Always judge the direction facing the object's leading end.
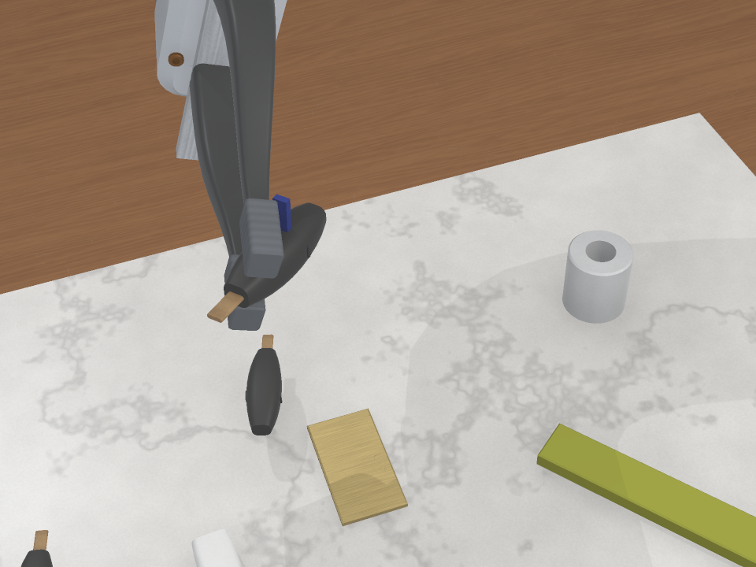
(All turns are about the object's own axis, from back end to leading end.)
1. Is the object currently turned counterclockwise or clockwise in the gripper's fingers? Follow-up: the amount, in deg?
17.1° counterclockwise
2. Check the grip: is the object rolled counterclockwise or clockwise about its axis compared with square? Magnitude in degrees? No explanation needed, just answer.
17.1° counterclockwise
